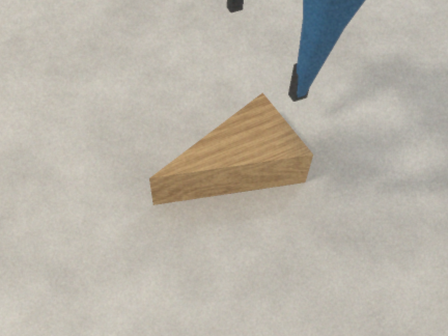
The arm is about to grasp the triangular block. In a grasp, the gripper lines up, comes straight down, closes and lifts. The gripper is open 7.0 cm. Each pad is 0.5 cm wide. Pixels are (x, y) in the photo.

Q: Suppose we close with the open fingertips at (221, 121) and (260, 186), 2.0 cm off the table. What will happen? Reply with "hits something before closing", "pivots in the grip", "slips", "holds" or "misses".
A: holds
